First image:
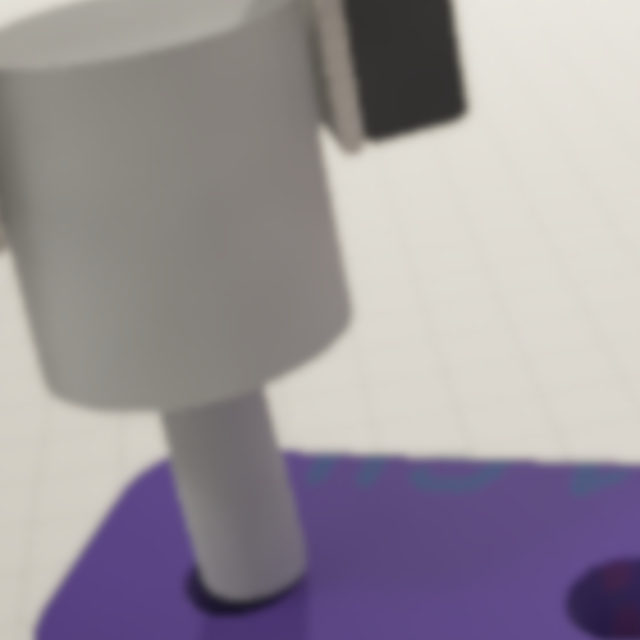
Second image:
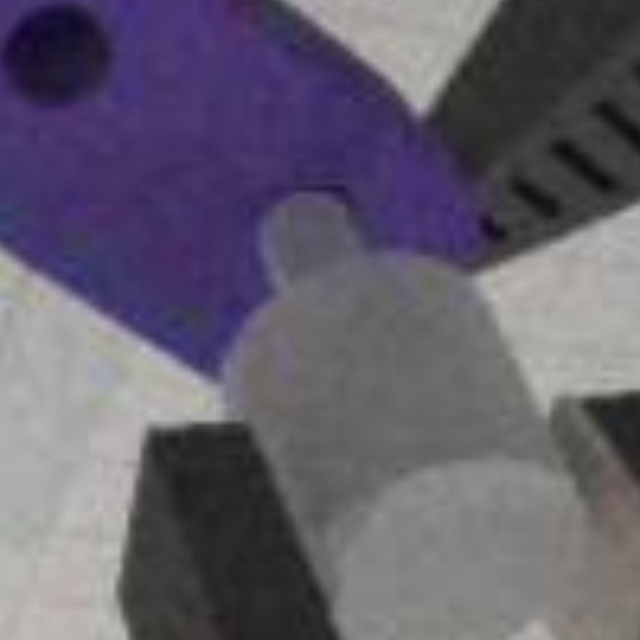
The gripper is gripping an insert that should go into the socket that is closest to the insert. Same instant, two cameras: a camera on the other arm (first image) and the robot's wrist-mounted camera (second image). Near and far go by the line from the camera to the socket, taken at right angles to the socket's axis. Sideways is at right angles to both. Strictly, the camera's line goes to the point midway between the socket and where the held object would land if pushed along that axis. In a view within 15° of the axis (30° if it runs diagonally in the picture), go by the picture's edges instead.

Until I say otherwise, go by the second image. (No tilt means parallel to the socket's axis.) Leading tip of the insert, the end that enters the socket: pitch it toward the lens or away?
Away
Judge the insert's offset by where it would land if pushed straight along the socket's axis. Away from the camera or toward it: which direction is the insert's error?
Toward the camera.
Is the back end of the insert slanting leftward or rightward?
It slants leftward.
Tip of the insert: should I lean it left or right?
Left.
